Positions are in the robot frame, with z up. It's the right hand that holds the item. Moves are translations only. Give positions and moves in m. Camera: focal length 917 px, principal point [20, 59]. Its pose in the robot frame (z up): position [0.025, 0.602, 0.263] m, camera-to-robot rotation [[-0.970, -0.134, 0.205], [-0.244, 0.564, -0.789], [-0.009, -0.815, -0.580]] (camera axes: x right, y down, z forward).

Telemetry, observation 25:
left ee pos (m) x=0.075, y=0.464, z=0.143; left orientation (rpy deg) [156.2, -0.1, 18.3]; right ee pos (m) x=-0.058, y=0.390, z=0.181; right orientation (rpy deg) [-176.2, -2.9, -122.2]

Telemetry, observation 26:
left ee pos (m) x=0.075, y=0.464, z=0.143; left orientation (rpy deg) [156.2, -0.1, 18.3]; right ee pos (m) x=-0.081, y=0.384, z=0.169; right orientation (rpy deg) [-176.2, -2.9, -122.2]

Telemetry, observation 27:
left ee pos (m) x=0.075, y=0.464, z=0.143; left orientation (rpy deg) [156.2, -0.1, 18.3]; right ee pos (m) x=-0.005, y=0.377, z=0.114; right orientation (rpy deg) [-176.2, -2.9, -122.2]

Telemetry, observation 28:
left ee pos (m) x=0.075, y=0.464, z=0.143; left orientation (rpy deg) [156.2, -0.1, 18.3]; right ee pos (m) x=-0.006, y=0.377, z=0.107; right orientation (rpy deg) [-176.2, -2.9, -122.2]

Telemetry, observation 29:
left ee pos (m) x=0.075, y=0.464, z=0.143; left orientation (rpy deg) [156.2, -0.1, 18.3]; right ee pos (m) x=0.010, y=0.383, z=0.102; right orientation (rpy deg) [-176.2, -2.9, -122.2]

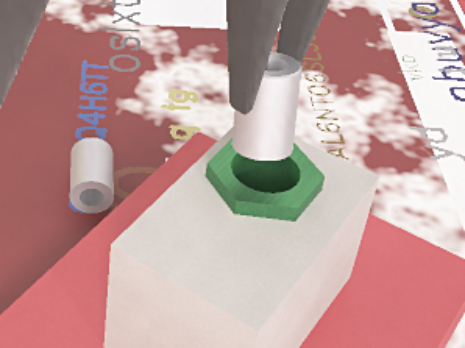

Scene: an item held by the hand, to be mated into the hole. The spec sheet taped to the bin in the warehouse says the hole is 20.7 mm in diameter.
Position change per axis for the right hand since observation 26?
x=0.091, y=-0.001, z=-0.067

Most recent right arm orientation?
[-176.2, -2.9, -122.2]

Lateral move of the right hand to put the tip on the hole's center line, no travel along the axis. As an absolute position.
x=0.007, y=0.379, z=0.102
